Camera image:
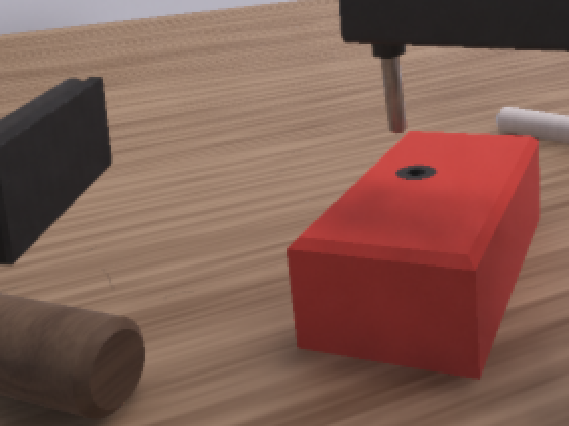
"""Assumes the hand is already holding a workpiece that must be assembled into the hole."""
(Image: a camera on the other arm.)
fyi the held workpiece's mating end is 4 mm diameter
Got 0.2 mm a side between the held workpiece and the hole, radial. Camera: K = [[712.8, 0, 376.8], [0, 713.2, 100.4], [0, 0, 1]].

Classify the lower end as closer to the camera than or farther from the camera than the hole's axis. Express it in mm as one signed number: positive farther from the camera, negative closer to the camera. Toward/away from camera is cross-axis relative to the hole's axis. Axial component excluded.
-5.9

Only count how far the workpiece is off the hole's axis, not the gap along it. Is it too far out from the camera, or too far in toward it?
Too far in toward the camera, 5.9 mm.

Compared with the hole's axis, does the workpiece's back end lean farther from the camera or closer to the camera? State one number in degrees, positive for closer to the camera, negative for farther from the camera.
+5

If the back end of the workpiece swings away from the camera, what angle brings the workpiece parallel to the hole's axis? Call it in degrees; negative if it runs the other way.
+5
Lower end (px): (398,131)
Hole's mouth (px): (416,172)
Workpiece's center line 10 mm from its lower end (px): (393,88)
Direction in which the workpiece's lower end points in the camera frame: [0.11, 0.94, 0.33]
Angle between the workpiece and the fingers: 90°
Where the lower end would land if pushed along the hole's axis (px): (401,182)
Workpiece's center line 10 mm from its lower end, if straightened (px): (395,87)
